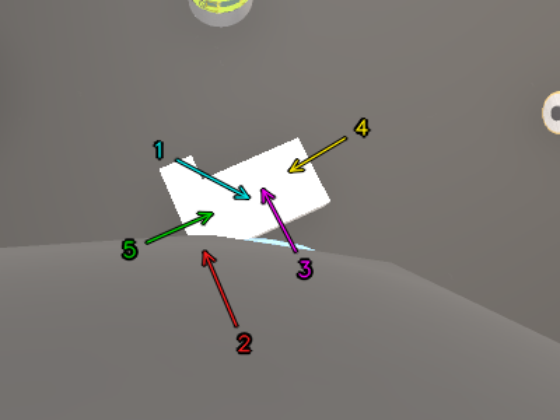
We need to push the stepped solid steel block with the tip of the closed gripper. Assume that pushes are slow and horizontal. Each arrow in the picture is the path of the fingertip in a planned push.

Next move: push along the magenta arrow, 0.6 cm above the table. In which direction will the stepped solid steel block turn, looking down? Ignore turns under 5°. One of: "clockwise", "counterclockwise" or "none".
counterclockwise
